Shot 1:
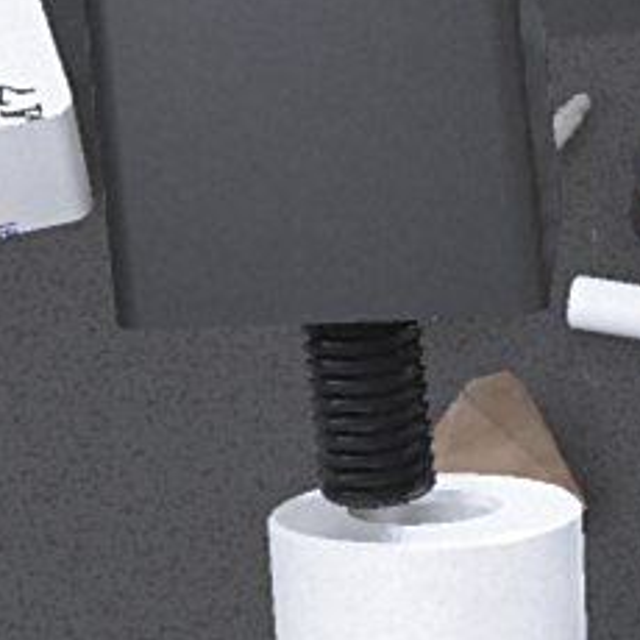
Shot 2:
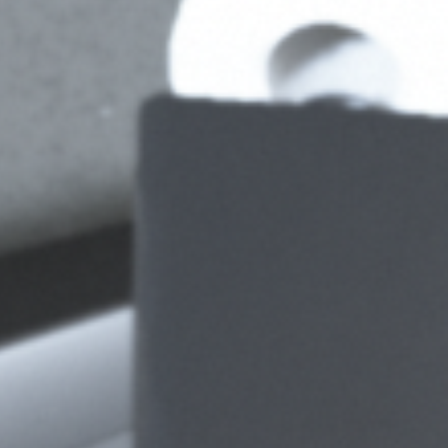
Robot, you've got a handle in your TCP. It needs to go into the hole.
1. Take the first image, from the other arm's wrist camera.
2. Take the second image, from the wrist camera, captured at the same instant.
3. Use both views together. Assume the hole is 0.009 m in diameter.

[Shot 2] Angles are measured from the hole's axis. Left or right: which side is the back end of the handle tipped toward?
Right
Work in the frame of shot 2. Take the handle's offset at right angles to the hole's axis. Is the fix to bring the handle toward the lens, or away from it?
Toward the lens, 2.8 mm.
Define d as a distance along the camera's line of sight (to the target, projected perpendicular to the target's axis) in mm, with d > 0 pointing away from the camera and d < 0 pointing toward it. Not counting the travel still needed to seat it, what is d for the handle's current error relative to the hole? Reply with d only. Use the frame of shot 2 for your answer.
2.8
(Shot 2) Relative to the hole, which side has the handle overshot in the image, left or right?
Right
